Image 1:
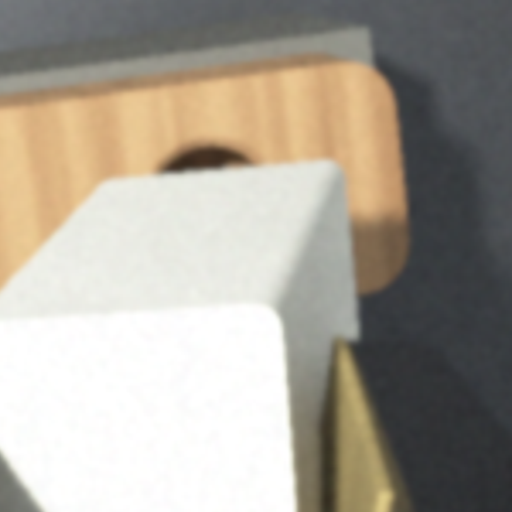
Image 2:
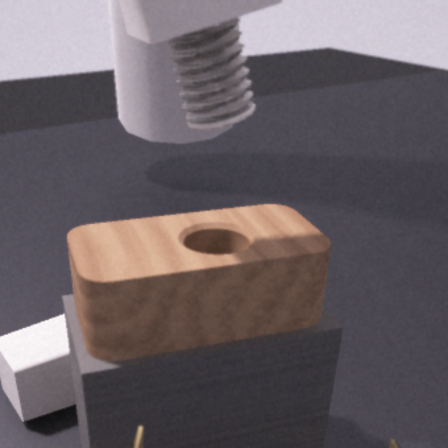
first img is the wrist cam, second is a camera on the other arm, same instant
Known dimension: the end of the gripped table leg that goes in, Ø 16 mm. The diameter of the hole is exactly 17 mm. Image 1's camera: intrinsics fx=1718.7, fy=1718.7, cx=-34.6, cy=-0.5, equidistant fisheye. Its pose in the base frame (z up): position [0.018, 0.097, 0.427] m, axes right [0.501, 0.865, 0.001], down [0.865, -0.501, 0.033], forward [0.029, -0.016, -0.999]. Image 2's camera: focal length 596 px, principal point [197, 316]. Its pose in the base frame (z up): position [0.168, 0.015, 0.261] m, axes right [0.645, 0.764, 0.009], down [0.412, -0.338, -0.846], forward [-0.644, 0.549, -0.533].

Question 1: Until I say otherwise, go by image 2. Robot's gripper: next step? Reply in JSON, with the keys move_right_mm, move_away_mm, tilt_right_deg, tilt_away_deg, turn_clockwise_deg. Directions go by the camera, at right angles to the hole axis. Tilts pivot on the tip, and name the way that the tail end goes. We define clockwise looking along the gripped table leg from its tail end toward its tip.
{"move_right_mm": -0.3, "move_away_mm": 1.9, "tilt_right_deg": 14, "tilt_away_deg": 2, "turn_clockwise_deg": 0}
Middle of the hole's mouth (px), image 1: [212, 208]
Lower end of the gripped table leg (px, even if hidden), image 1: [246, 262]
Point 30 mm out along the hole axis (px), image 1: [248, 247]
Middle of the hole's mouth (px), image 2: [216, 237]
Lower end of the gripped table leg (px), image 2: [221, 117]
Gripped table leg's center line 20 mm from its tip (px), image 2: [200, 21]
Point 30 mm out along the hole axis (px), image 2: [220, 115]
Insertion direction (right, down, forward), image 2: [-0.01, 0.85, 0.53]
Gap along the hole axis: 30.0 mm
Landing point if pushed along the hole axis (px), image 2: [217, 240]
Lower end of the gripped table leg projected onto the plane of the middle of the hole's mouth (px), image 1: [211, 222]
